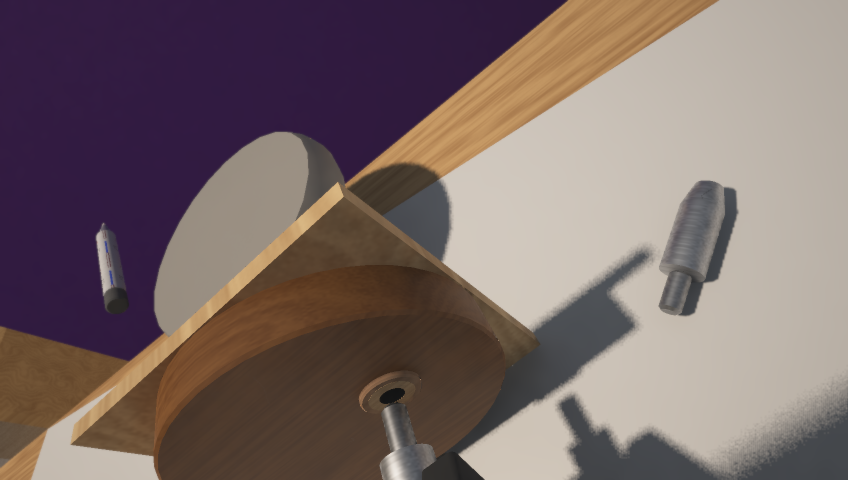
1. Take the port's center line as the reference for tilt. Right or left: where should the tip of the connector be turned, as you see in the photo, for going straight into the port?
left
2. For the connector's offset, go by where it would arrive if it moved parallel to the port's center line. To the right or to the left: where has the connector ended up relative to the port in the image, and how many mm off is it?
To the left, 0.6 mm
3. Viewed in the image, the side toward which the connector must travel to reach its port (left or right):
Right
